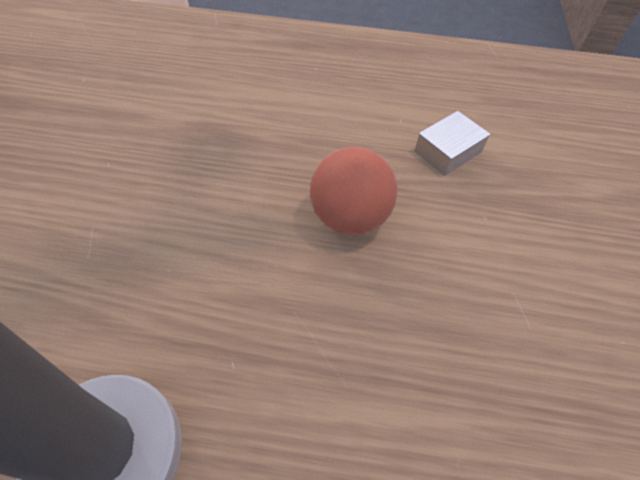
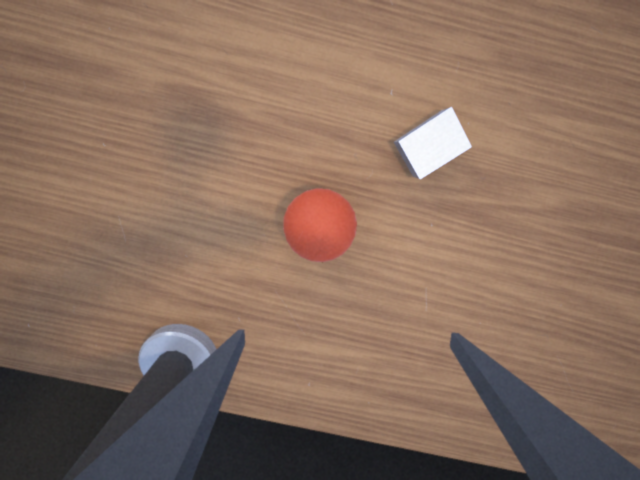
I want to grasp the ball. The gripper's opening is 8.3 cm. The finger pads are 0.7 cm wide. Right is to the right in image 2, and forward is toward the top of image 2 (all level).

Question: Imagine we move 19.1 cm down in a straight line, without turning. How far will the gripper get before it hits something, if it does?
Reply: About 16.4 cm
